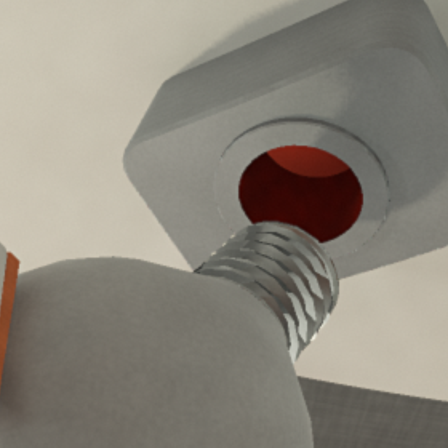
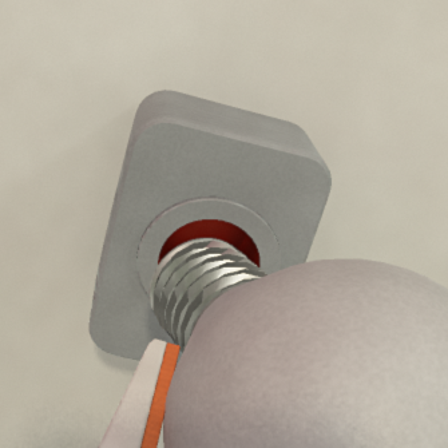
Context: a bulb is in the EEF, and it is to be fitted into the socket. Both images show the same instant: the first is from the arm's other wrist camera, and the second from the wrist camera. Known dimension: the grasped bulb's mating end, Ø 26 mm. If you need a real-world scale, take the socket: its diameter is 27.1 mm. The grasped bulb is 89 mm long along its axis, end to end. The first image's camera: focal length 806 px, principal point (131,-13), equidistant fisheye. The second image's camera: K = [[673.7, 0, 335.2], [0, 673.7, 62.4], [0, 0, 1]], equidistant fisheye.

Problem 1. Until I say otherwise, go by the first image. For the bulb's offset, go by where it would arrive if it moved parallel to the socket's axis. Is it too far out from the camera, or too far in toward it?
Too far out from the camera, 6.1 mm.

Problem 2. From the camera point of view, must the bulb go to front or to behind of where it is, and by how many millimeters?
To front, 6.1 mm

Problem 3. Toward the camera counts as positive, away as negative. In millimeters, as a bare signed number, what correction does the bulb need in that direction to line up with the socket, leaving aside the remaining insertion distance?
6.1

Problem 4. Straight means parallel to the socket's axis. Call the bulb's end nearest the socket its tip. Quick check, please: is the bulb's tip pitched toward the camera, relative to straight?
No

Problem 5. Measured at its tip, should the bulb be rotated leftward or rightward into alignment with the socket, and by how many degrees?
Leftward, 17°
